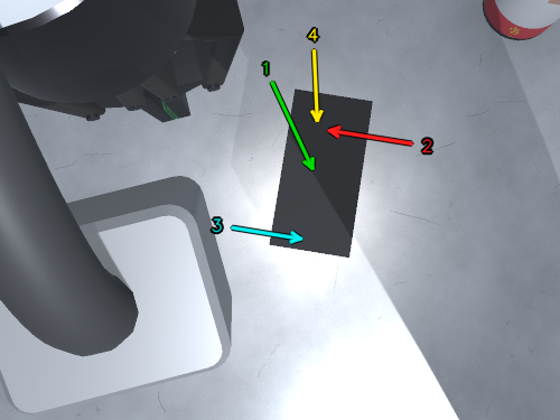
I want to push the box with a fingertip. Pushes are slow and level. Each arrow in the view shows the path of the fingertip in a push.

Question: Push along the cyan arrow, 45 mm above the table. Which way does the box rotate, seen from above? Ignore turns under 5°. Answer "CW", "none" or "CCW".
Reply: CCW
